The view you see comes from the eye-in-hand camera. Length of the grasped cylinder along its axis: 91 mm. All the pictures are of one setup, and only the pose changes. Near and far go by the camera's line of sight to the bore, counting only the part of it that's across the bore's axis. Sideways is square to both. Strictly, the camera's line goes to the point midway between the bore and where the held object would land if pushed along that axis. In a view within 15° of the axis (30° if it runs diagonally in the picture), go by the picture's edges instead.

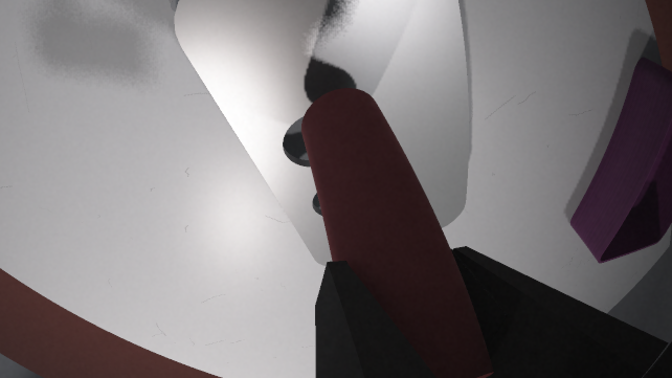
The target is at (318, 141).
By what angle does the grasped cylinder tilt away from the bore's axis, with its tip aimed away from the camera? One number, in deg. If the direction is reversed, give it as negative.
0
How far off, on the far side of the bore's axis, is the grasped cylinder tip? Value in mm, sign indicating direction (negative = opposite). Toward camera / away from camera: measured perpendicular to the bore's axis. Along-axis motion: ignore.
-15.3
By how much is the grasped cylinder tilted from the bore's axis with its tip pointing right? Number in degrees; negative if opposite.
0
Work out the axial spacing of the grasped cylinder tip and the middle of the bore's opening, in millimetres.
12.1 mm

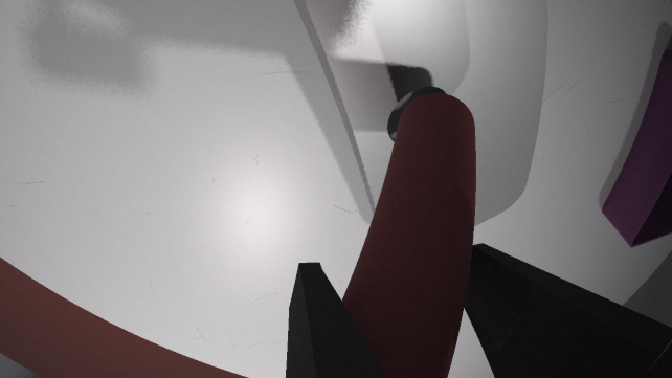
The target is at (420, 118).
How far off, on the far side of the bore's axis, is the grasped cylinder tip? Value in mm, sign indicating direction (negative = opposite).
-5.0
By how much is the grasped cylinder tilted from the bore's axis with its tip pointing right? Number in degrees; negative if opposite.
+23
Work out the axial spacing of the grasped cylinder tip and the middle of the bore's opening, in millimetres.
13.5 mm

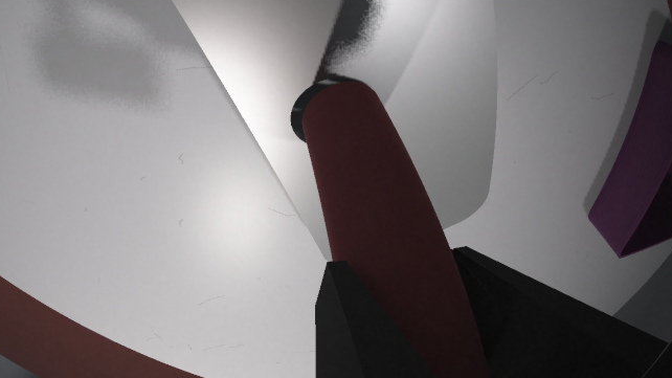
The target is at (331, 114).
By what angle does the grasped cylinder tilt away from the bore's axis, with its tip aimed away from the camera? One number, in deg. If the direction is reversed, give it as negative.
-2
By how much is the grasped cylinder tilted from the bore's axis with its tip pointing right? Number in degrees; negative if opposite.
+1
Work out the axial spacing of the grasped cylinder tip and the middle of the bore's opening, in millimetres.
1.3 mm

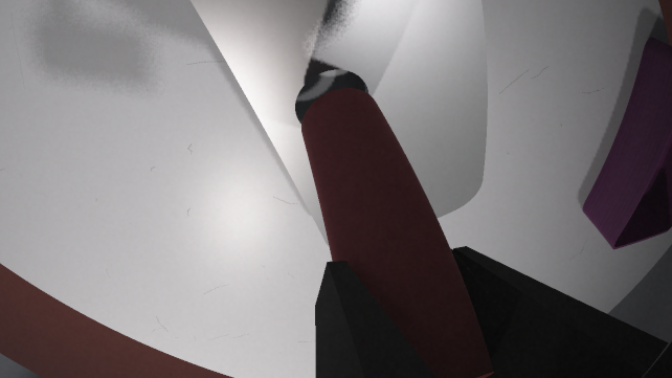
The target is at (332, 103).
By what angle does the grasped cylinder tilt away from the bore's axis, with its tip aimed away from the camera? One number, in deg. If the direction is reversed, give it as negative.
0
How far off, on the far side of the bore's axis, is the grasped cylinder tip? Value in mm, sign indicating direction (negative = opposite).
0.0
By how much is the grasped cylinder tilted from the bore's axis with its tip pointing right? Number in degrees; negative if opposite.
0
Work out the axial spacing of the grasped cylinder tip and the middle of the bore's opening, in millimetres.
12.1 mm

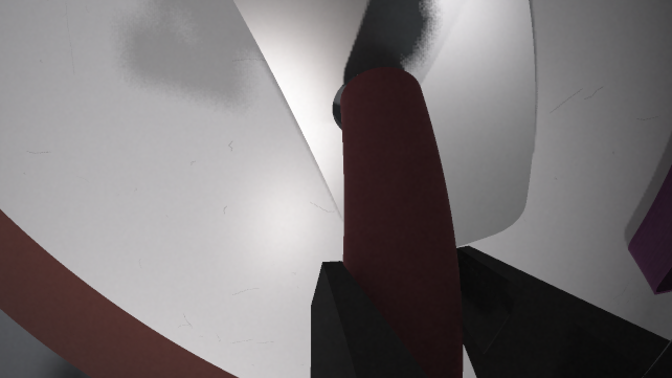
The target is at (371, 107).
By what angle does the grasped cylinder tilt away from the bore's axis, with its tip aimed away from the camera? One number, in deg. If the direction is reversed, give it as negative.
-10
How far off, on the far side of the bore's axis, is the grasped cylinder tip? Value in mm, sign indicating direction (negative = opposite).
-6.1
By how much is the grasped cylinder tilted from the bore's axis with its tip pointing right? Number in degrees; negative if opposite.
+6
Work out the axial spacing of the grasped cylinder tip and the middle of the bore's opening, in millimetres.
7.1 mm

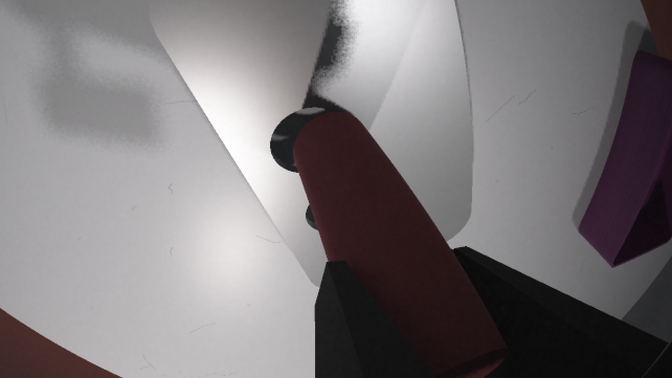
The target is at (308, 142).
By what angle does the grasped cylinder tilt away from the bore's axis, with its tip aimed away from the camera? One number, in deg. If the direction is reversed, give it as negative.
+4
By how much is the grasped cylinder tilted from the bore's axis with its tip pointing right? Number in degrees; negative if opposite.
-2
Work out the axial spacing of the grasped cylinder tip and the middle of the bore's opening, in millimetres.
4.1 mm
